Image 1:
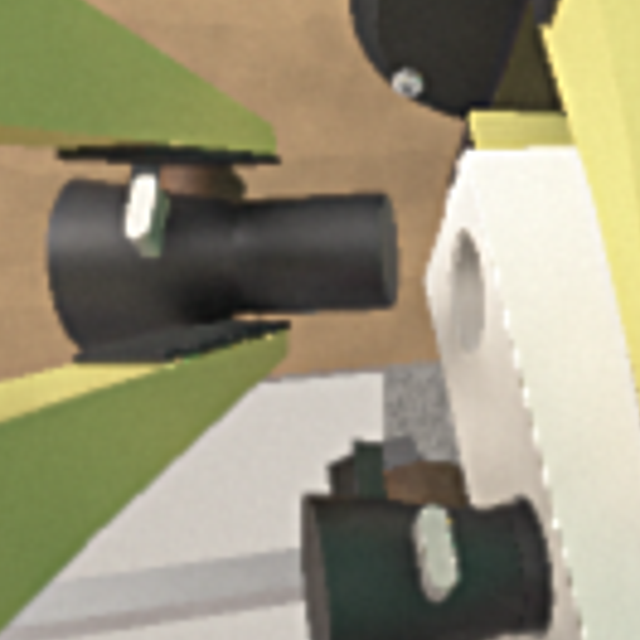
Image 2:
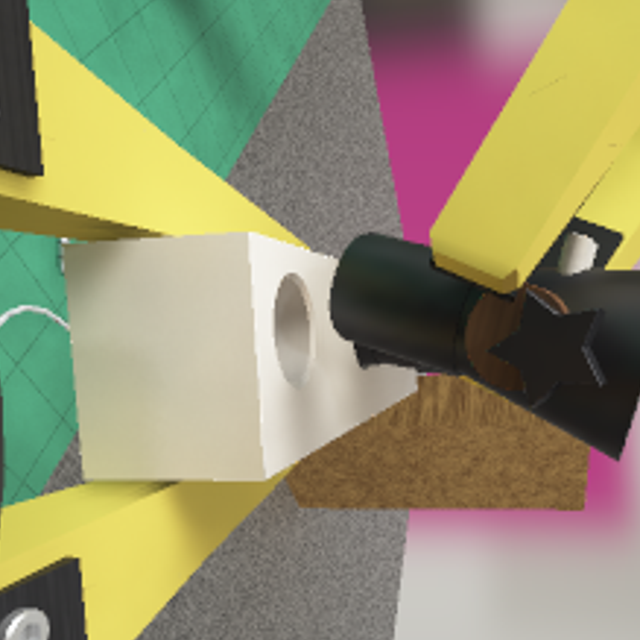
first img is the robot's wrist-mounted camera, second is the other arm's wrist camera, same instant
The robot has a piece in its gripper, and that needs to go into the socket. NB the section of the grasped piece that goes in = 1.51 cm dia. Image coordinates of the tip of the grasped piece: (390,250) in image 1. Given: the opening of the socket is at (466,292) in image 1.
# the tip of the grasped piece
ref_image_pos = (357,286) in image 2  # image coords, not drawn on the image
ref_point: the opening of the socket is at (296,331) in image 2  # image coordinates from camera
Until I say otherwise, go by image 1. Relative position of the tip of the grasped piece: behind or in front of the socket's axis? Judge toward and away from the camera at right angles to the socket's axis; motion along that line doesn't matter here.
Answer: In front
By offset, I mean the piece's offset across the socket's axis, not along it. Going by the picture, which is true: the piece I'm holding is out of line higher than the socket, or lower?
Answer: higher
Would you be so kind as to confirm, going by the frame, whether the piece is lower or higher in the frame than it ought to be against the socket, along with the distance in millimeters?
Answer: Higher, 5.9 mm
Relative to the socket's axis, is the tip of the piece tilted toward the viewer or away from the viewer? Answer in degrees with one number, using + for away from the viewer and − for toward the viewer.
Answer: -20.8
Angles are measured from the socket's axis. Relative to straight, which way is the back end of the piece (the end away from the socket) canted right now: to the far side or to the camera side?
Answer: Far side
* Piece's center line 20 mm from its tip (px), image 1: (236,258)
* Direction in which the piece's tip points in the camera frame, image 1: [1.00, -0.04, -0.09]
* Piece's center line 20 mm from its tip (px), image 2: (493,324)
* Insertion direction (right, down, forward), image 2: [-0.99, 0.02, 0.17]
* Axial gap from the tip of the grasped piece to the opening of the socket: 10.5 mm
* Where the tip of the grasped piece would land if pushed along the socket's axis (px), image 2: (285,289)
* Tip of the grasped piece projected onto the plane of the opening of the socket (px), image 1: (470,246)
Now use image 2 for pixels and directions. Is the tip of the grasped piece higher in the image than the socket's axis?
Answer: Yes
